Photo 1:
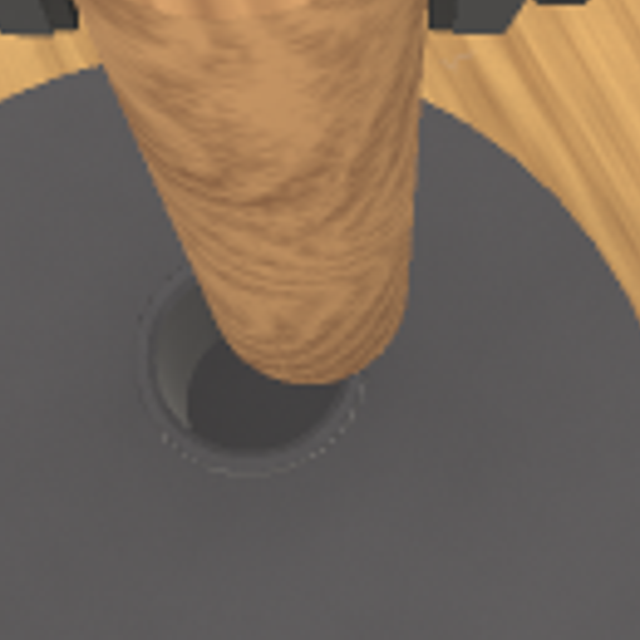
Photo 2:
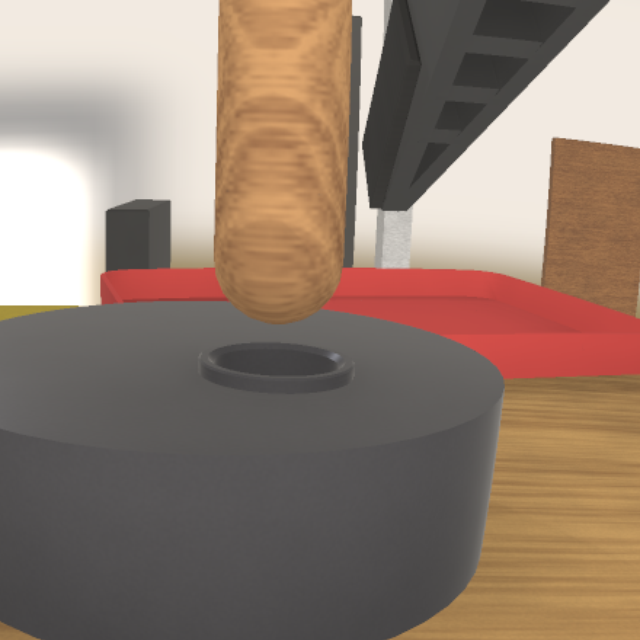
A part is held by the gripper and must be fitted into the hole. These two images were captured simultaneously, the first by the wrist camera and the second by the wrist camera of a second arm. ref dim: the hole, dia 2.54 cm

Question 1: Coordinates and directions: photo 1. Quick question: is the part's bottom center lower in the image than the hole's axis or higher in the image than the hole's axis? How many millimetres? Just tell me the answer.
higher, 4 mm

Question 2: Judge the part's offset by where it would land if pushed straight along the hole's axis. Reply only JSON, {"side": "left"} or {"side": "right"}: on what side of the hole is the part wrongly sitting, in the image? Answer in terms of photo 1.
{"side": "right"}

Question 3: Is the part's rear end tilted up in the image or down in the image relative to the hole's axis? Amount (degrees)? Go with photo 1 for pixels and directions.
0°
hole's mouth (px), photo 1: (249, 356)
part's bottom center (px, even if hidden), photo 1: (313, 309)
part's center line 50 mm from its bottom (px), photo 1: (291, 186)
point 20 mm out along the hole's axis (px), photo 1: (236, 321)
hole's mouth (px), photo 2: (276, 358)
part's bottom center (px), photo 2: (276, 321)
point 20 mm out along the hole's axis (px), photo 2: (280, 259)
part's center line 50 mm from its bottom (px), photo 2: (284, 52)
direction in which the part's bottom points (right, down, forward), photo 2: [-0.02, 0.95, 0.31]
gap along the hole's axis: 9 mm
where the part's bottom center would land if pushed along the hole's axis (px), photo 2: (274, 370)
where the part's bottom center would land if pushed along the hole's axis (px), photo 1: (315, 325)
